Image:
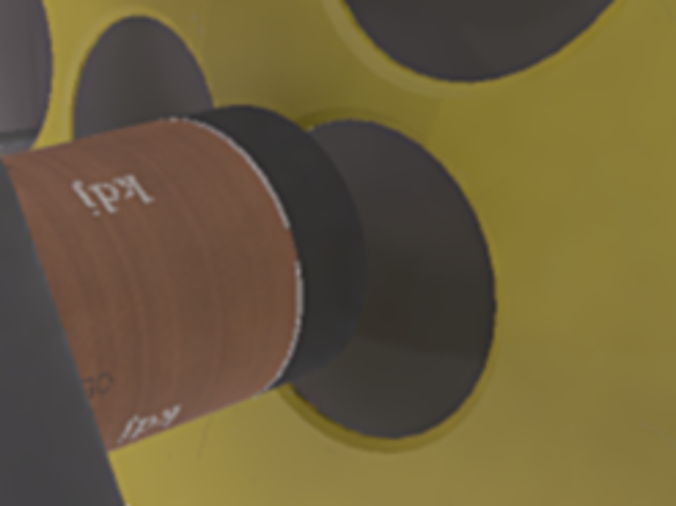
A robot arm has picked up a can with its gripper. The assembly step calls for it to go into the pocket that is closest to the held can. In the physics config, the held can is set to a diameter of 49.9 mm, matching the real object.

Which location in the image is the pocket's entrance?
(345, 282)
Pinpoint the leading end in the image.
(258, 242)
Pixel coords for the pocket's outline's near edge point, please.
(485, 258)
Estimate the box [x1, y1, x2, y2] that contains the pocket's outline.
[237, 120, 490, 441]
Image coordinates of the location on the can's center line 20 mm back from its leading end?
(171, 268)
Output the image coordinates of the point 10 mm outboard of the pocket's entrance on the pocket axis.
(298, 293)
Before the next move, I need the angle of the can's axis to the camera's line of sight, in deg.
48
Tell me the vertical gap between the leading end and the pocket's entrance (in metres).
0.0025
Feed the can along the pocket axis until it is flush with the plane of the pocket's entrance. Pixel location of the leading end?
(269, 239)
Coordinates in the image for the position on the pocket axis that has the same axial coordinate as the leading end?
(334, 285)
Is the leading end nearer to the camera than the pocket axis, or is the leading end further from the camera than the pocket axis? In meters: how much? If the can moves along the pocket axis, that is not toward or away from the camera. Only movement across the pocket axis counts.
0.0155 m further
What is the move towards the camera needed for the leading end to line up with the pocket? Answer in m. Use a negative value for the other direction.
+0.0155
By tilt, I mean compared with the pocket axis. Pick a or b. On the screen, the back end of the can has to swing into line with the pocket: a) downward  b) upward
b
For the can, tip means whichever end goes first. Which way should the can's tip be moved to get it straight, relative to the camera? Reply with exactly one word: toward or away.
toward
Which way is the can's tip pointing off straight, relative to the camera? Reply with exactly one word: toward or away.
away
